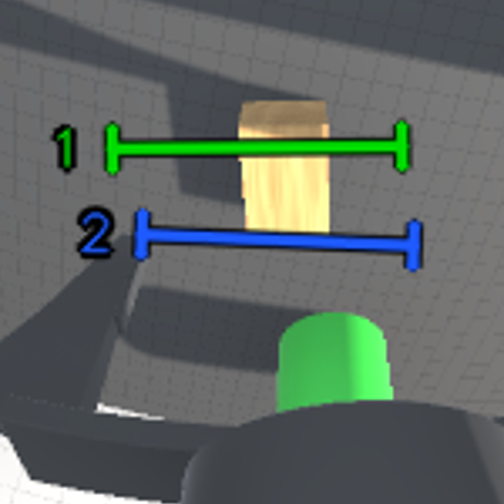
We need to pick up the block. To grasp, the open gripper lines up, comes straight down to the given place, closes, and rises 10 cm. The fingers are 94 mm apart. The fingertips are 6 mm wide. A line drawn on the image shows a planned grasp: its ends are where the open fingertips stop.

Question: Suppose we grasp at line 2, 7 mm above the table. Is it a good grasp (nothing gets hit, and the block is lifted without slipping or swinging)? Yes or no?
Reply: No
